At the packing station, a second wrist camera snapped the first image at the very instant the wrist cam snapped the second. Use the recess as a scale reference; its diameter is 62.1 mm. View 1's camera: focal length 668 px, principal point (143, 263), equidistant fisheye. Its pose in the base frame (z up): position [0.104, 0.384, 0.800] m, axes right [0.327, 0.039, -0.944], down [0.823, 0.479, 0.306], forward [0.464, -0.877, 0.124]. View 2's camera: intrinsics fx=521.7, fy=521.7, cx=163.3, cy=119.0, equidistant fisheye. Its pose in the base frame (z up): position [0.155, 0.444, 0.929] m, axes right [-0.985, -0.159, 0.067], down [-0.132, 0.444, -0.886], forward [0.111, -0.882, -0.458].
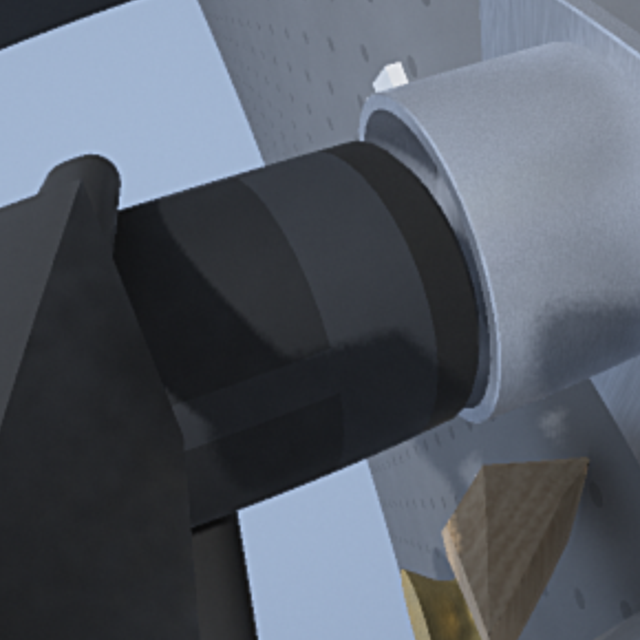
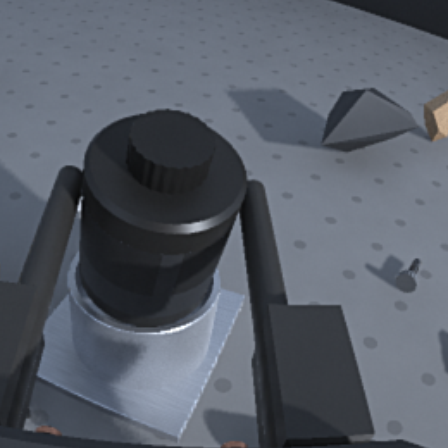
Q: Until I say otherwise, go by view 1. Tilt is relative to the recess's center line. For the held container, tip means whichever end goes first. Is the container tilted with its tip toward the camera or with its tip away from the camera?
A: It's tilted 14° with its tip away from the camera.
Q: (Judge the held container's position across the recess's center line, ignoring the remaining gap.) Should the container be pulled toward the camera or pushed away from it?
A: pushed
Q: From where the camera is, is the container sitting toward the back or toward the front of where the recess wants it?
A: front
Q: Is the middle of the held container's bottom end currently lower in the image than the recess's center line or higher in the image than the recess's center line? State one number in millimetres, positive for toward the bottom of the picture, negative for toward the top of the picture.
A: 2.5
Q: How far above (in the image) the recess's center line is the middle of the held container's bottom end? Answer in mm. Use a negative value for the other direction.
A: -2.5
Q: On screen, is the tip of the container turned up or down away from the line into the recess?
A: up
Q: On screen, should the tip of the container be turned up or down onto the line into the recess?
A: down
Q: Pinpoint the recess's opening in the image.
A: (420, 260)
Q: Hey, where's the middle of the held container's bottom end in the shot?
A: (396, 282)
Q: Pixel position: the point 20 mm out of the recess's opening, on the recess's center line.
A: (328, 291)
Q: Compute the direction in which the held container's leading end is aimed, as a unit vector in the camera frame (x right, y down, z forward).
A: [0.95, -0.30, 0.11]
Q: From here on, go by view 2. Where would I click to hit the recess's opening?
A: (144, 274)
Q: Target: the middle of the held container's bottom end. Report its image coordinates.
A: (144, 271)
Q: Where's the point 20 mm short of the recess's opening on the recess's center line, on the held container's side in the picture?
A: (146, 241)
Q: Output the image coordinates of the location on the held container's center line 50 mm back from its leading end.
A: (160, 196)
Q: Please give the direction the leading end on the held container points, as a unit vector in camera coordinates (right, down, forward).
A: [-0.14, 0.75, 0.64]
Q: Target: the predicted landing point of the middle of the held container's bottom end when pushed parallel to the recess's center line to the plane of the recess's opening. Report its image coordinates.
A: (143, 282)
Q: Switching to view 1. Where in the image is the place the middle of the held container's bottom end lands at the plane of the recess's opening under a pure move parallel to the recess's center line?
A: (430, 270)
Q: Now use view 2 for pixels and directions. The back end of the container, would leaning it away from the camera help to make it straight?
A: Yes
